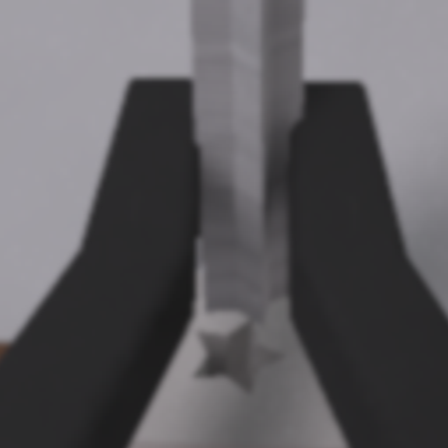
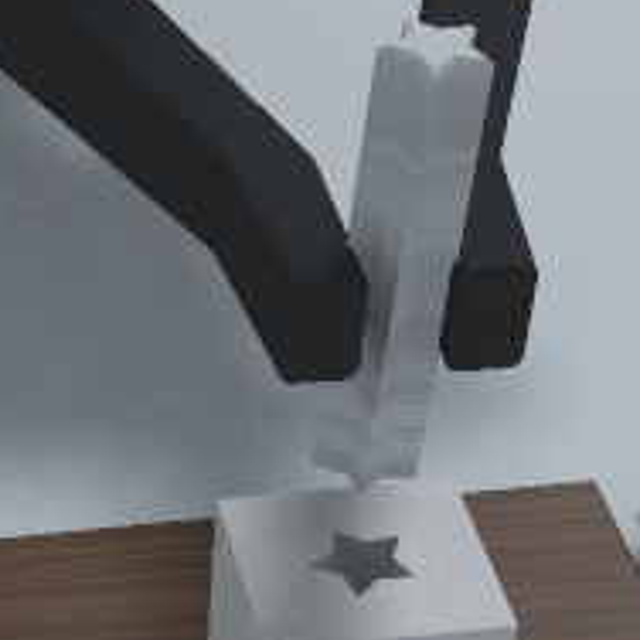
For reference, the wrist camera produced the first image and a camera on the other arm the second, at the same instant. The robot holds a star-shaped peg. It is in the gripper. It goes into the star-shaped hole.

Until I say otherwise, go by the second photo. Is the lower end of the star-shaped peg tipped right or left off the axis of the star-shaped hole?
left
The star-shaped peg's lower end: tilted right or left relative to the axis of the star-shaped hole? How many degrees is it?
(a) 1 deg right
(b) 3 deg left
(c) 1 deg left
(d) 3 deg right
b
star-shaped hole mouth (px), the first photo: (235, 355)
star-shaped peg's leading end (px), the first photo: (246, 293)
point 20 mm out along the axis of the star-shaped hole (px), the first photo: (242, 228)
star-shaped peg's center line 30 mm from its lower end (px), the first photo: (243, 49)
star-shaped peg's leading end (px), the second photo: (364, 464)
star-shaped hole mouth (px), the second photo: (362, 561)
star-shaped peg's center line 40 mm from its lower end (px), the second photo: (436, 49)
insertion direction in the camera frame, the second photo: [0.03, 0.73, 0.68]
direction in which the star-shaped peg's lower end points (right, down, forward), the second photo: [-0.03, 0.71, 0.71]
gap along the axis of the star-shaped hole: 10.6 mm
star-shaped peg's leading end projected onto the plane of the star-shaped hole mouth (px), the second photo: (354, 561)
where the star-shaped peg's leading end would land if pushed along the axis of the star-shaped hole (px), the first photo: (242, 356)
